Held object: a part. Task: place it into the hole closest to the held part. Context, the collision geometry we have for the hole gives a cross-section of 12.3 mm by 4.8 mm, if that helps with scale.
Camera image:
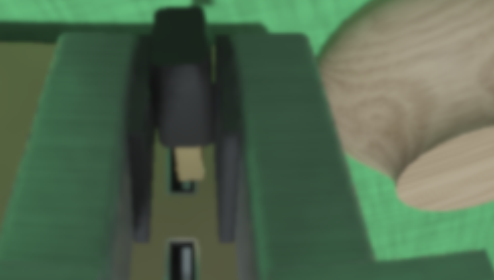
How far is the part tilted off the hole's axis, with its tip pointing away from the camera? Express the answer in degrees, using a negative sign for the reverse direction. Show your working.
If it were straight, the part would be seen about 31° from end-on
It's seen about 34° from end-on
Its rear end leans 34 - 31 = 3° away from the camera, so its tip points toward the camera
Answer: -3
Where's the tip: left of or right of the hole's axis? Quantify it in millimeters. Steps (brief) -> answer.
Tip at (191, 153), hole at (182, 165)
Gap along the axis ≈ 10.5 mm
Pushed straight in, it lands at (190, 180)
Its miss has a component of 8.9 px right
Scale that way ≈ 5.04 px/mm
Offset = 8.9 / 5.04 = 1.8 mm
Answer: 1.8 mm right
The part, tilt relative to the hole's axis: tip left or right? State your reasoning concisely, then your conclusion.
Tip at (191, 153)
30 mm back along its center line: (179, 43)
If it were straight, that would be at (192, 52)
The difference has a component of 13.1 px left
At about 6.55 px/mm, that's 13.1 / 6.55 = 2.0 mm
Its rear end leans asin(2.0 / 30) = 4° that way, so its tip points right
Answer: right
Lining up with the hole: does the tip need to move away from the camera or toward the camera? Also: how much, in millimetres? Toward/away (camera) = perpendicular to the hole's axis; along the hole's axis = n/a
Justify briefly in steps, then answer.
Tip at (191, 153), hole at (182, 165)
Gap along the axis ≈ 10.5 mm
Pushed straight in, it lands at (190, 180)
Its miss has a component of 14.2 px toward the camera
Scale that way ≈ 4.32 px/mm
Offset = 14.2 / 4.32 = 3.3 mm
Answer: 3.3 mm away
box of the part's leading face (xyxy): [178, 127, 203, 181]
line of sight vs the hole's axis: 30°
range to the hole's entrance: 14.1 cm
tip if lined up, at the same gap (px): (181, 138)
